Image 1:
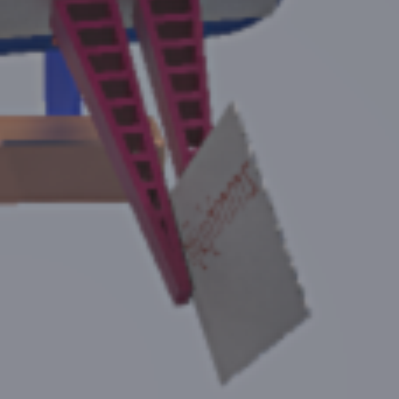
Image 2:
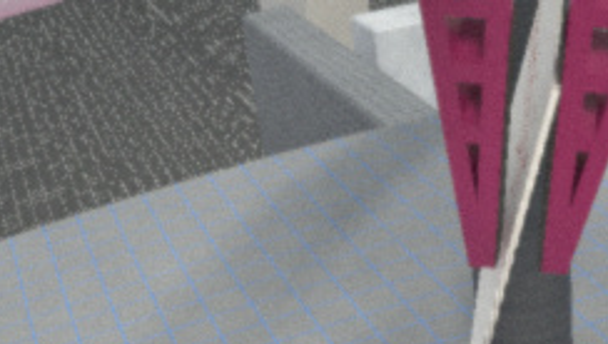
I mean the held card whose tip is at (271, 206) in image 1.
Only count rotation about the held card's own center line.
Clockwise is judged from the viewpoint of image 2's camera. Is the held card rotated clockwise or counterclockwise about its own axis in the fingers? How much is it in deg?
Clockwise, 9°
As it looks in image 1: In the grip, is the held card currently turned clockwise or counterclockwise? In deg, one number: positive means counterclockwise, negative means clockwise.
9
